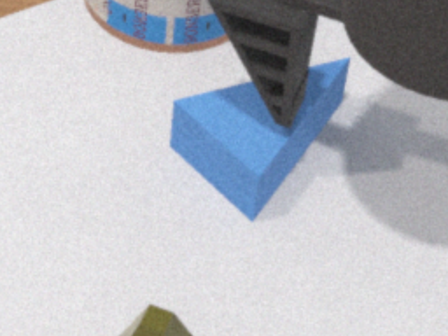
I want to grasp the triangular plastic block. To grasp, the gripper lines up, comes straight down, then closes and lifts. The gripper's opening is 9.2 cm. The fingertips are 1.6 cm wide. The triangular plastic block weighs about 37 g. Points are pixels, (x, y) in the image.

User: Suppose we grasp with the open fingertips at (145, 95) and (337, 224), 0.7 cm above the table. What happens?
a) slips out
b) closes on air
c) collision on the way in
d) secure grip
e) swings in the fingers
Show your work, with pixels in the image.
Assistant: Way in: clear.
The fingers overlap it by 1.9 cm from their tips.
Width at the pads: 4.3 cm
Once gripped, the pads press on it about 20° from head-on.
Weight: about 37 g
Center of mass: (258, 133), 1.1 cm horizontally from the middle of where it's gripped
The pads can hold that.
Answer: d
